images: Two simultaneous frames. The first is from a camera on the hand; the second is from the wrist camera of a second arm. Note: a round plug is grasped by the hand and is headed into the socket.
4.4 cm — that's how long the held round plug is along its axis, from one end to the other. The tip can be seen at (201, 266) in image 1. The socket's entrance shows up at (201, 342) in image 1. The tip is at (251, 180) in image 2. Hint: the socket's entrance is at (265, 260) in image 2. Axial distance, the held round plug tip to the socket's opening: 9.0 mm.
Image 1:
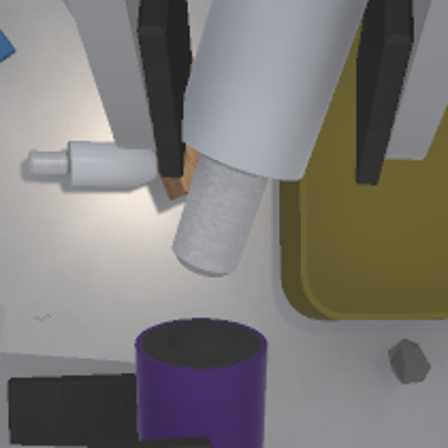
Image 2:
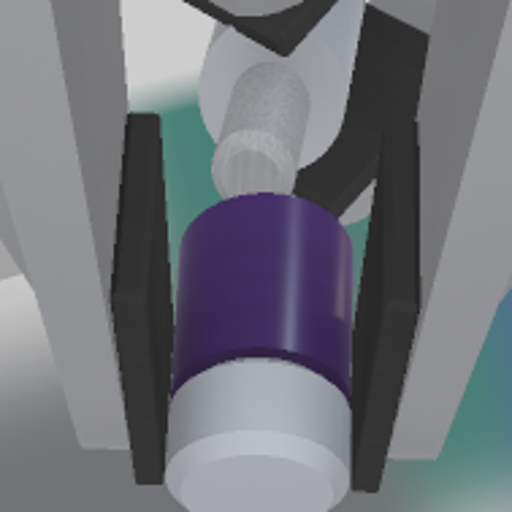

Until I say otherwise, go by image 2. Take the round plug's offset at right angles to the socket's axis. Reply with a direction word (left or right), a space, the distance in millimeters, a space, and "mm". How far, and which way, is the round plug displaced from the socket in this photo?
left 1.6 mm
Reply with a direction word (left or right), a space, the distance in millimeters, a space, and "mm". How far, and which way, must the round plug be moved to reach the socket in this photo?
right 1.6 mm
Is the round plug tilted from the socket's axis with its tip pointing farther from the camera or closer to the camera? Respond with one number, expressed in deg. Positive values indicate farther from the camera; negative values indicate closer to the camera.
-16
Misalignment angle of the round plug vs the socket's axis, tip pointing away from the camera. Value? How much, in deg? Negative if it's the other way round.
-16
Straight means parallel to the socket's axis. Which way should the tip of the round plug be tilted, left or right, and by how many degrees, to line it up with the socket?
Right, 7 degrees
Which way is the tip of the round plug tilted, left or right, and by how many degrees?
Left, 7 degrees
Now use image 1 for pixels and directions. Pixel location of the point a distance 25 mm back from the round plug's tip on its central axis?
(273, 50)
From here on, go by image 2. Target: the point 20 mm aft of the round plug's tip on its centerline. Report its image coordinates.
(279, 67)
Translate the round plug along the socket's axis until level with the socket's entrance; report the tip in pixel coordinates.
(247, 262)
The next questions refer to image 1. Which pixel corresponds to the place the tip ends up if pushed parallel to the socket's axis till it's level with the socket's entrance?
(201, 337)
